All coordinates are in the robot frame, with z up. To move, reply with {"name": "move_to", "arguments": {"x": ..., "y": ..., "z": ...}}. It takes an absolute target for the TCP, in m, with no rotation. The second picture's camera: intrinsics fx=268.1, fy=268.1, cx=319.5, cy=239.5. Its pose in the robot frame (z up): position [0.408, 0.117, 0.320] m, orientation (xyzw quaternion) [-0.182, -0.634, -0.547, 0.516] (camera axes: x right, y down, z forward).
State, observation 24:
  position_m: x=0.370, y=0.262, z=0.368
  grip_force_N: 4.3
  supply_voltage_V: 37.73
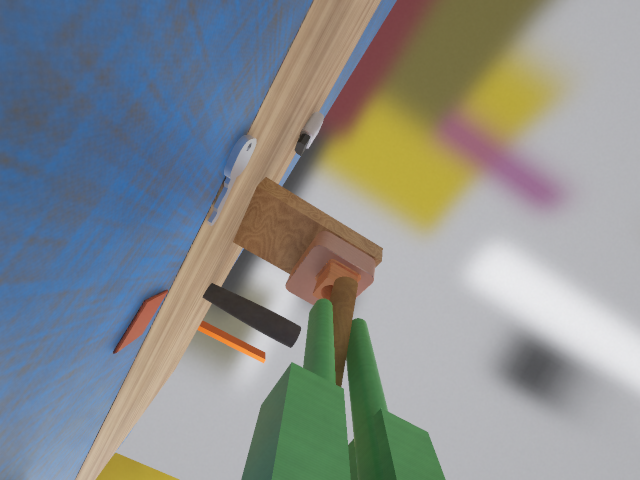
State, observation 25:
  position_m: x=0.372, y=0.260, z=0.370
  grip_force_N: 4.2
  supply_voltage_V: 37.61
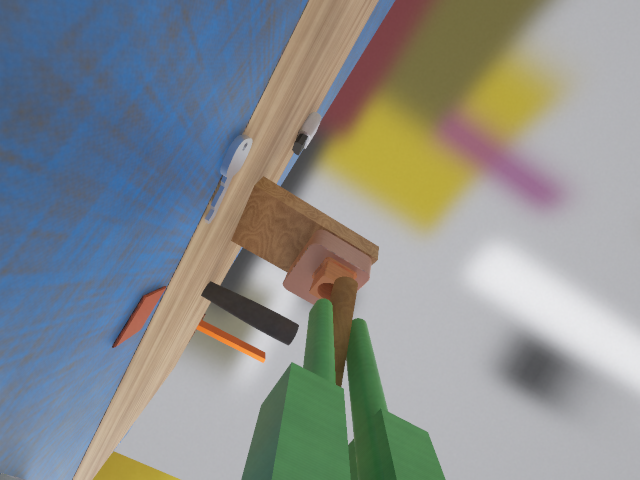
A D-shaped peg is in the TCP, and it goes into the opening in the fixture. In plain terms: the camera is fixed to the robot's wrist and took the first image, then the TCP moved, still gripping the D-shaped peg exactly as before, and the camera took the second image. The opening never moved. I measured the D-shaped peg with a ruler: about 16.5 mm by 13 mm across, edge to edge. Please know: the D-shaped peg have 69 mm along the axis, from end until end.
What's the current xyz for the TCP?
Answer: x=0.372, y=0.260, z=0.370
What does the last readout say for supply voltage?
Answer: 37.61 V
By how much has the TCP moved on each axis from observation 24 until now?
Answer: x=0.002, y=-0.002, z=0.002
